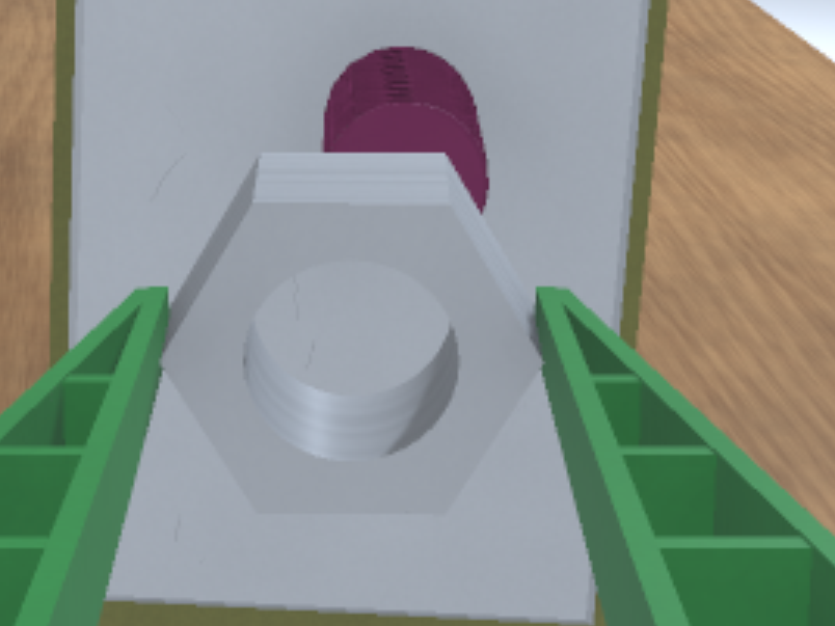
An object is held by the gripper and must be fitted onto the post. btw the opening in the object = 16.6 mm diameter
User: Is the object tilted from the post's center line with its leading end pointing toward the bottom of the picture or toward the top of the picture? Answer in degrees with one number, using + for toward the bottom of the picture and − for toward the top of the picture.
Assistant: -2.9

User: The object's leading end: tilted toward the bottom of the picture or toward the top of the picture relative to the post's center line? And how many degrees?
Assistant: 2.9 deg up

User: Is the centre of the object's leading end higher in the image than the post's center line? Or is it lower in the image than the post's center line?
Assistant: Lower

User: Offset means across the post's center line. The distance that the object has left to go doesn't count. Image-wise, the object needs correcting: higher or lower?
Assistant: Higher

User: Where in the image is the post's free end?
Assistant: [405, 185]

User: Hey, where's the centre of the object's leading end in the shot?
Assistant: [352, 302]

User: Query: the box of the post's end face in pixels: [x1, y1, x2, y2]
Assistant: [327, 109, 484, 260]

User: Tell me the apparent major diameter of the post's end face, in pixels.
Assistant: 157

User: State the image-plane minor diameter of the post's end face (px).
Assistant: 151

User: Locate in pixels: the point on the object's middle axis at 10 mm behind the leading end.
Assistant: [351, 345]

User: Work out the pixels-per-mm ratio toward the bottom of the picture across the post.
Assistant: 10.5

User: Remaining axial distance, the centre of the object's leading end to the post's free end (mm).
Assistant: Unclear from nearly end-on: roughly 25 to 48 mm. A side view would help.

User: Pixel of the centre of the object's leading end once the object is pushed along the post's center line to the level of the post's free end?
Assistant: [353, 213]

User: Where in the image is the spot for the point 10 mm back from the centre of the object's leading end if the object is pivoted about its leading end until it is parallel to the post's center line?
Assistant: [352, 339]
